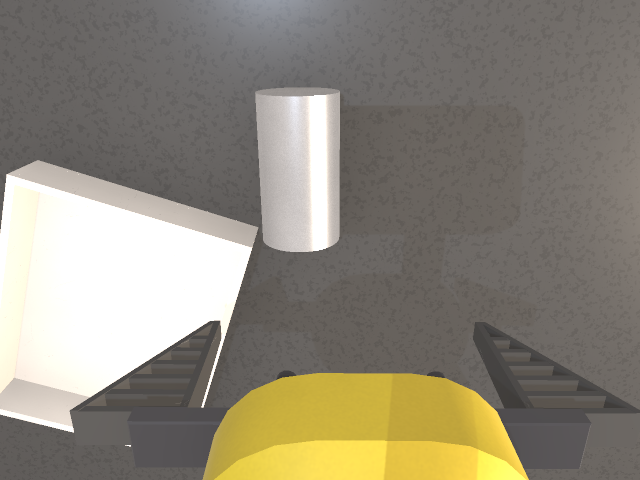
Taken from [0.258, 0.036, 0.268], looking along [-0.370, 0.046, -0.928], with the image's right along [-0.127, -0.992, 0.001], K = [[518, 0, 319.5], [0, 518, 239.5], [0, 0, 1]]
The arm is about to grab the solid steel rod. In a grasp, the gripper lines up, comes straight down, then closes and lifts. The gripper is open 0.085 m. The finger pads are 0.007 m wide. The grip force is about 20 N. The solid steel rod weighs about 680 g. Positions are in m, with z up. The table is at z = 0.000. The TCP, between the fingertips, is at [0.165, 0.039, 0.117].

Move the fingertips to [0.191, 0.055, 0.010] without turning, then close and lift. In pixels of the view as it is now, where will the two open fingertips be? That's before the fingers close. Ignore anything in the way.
[215, 176] and [382, 177]

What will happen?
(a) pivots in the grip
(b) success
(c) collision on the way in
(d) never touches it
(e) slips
b

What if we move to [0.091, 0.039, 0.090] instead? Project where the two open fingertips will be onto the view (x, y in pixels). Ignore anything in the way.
[265, 440] and [459, 441]

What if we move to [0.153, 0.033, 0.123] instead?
[240, 367] and [494, 368]

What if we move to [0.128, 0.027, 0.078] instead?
[281, 349] and [478, 350]

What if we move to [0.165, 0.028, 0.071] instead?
[264, 267] and [467, 268]

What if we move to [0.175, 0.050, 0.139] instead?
[164, 341] and [455, 343]

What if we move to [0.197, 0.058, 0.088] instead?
[166, 218] and [398, 219]

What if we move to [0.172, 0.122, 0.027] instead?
[86, 238] and [256, 238]
